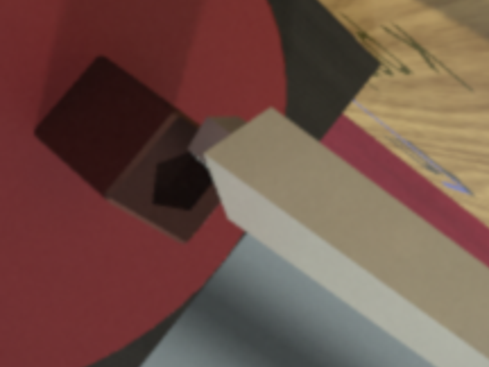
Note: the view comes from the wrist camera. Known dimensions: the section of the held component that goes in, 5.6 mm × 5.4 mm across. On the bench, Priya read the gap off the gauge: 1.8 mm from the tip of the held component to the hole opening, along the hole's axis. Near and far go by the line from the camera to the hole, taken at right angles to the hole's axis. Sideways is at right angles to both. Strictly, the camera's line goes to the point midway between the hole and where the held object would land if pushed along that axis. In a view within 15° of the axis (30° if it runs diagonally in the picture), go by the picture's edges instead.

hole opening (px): (183, 181)
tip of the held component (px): (214, 138)
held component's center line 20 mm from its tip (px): (365, 248)
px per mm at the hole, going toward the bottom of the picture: 10.9
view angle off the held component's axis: 49°
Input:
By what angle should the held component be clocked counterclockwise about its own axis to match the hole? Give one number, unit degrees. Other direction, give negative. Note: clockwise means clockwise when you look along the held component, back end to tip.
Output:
24
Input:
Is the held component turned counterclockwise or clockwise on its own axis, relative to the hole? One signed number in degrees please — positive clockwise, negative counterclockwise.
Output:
24
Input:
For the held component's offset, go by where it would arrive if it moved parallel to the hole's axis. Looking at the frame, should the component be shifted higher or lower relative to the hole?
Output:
Lower
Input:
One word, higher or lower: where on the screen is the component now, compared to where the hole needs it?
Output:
higher
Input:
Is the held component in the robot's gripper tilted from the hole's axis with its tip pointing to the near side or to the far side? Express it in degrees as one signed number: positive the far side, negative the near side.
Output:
-12
